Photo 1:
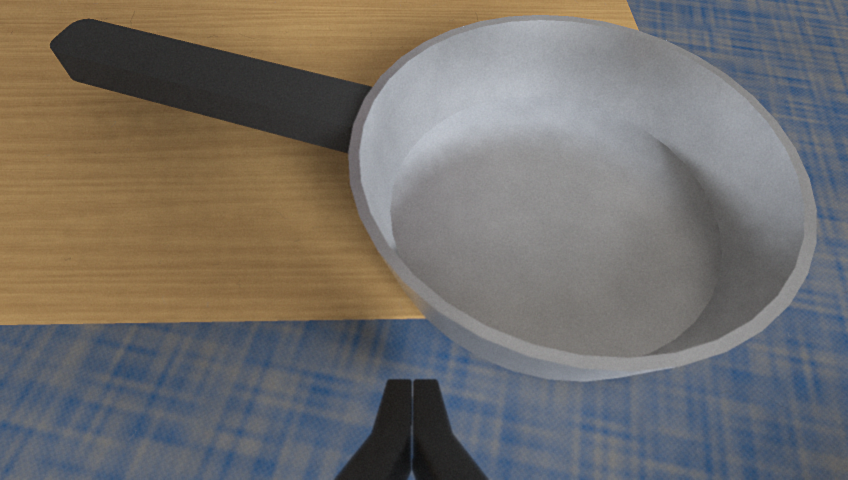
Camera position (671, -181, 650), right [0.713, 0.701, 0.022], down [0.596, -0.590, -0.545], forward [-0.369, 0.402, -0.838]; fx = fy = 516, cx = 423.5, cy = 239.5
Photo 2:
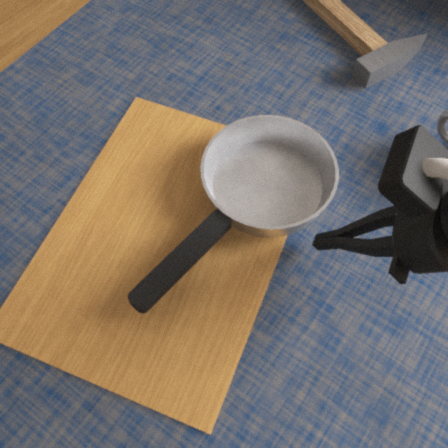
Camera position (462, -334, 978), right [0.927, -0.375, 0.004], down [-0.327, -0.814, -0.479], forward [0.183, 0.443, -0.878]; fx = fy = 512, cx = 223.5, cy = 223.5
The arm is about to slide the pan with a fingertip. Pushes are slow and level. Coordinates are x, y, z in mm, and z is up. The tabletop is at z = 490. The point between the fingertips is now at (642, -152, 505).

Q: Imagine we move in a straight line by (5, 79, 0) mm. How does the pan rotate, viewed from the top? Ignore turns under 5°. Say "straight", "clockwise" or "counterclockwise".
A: counterclockwise
